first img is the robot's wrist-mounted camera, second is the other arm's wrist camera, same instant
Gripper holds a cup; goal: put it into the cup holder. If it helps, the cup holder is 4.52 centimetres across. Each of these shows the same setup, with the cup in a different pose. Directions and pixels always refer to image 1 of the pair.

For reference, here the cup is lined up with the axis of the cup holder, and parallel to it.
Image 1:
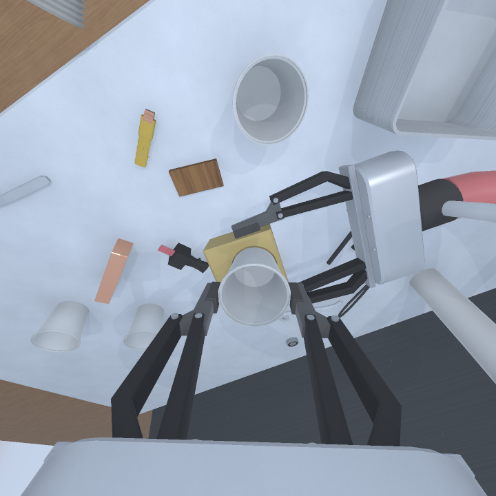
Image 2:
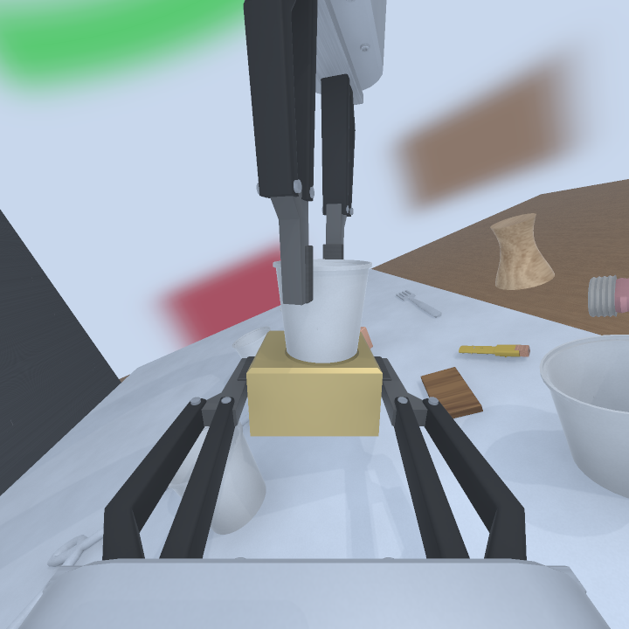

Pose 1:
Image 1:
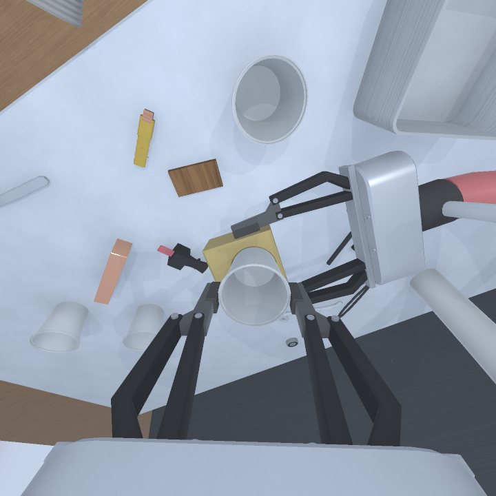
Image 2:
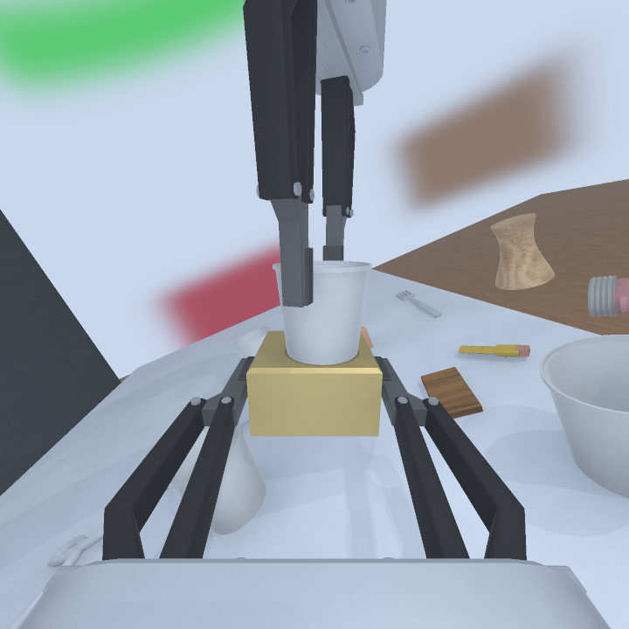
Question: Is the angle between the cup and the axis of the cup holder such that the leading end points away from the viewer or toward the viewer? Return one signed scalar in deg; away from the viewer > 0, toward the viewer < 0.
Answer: 0
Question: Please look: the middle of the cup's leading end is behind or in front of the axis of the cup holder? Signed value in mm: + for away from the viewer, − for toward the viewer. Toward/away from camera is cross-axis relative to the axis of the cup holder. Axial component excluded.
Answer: -0.4
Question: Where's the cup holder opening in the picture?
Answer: [253, 268]
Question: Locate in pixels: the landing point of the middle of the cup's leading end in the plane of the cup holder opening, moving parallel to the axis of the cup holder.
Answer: [254, 267]
